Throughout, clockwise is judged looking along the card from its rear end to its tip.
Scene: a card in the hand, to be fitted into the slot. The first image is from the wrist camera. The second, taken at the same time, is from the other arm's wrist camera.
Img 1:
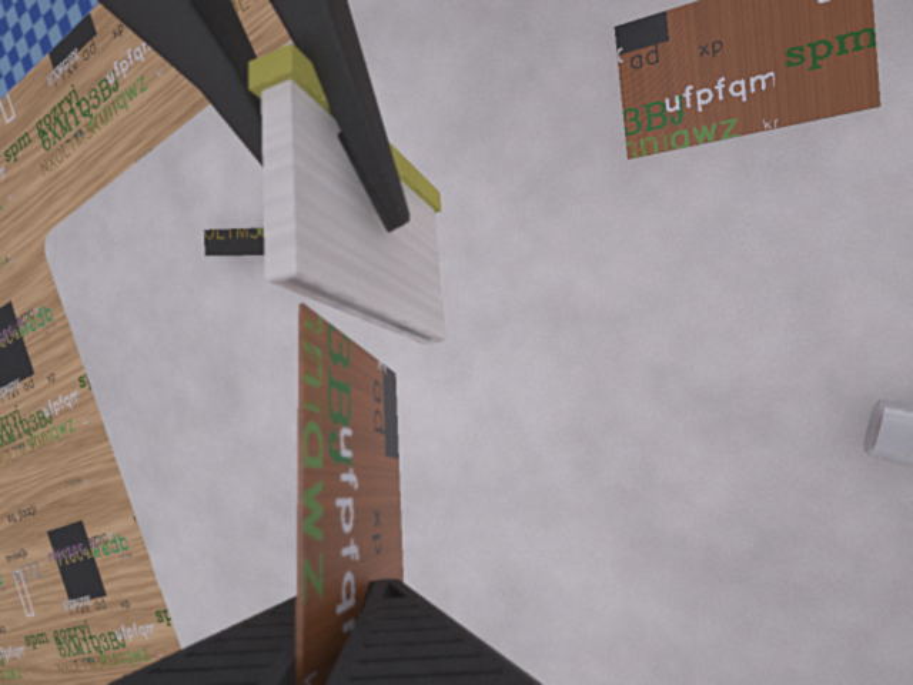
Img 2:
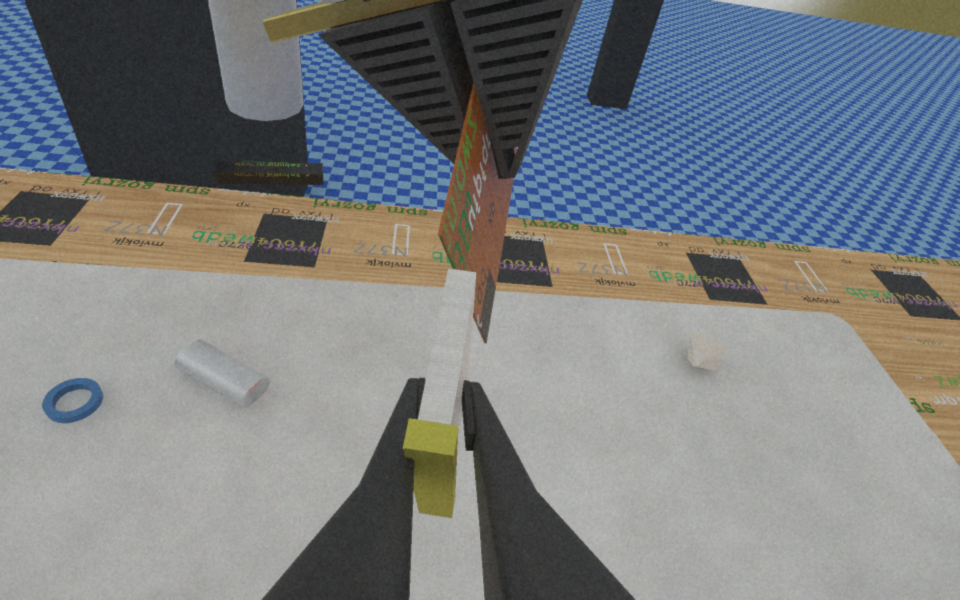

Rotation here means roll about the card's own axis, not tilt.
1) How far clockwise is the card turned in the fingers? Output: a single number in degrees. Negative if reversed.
-6

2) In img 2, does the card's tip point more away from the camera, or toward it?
Toward

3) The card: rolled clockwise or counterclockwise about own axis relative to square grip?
Counterclockwise
